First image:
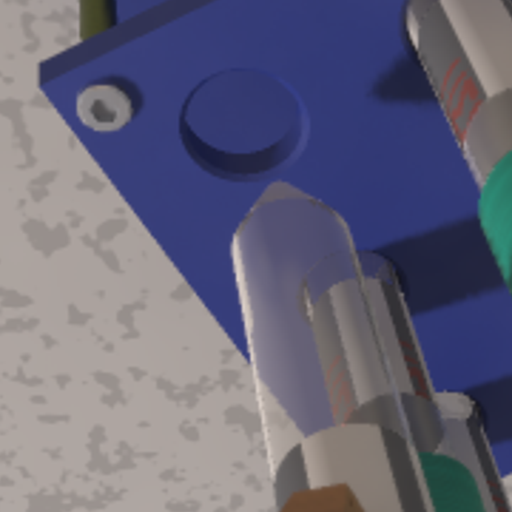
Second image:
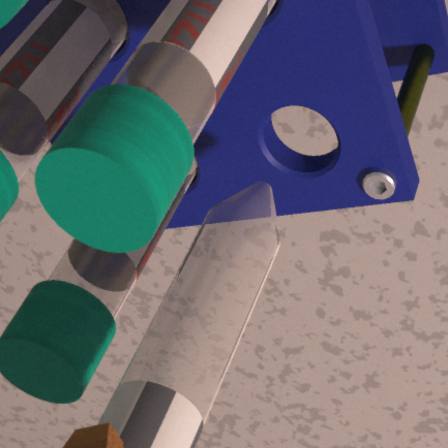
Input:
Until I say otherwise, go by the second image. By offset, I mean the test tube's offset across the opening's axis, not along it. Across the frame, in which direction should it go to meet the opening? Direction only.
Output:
right
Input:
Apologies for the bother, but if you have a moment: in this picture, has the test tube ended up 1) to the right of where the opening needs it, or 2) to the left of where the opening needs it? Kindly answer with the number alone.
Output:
2
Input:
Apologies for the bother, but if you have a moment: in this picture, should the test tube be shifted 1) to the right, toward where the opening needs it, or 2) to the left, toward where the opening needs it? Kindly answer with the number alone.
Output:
1
